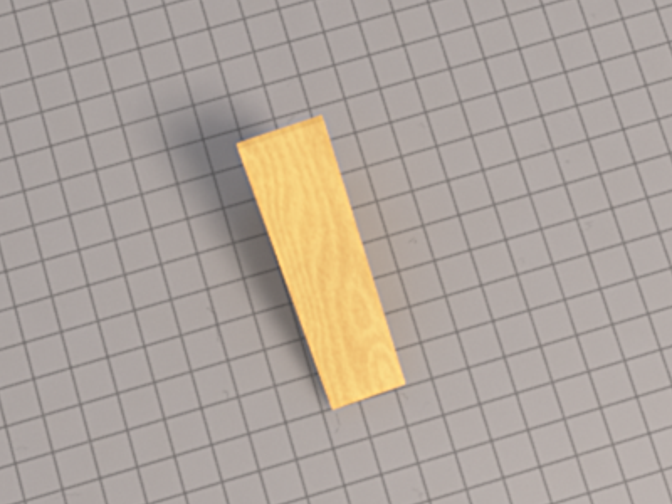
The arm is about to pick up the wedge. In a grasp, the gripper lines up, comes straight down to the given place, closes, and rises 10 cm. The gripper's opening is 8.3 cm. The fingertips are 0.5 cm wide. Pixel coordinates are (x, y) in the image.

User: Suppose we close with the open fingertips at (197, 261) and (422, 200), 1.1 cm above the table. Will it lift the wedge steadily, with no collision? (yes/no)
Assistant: yes
